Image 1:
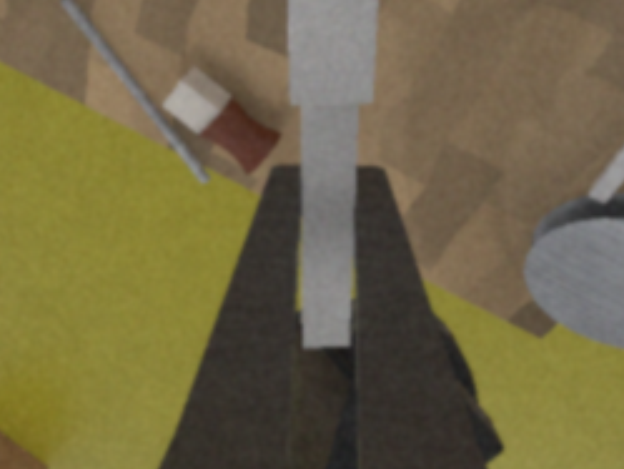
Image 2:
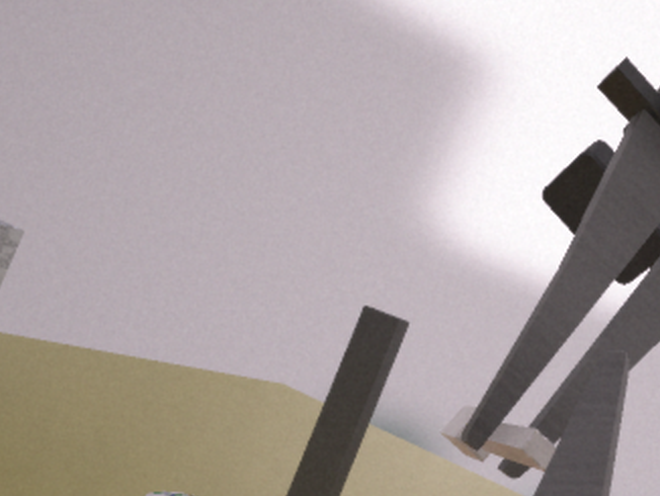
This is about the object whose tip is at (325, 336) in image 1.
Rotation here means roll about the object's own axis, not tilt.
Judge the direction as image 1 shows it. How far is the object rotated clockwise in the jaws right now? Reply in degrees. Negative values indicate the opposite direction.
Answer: -3
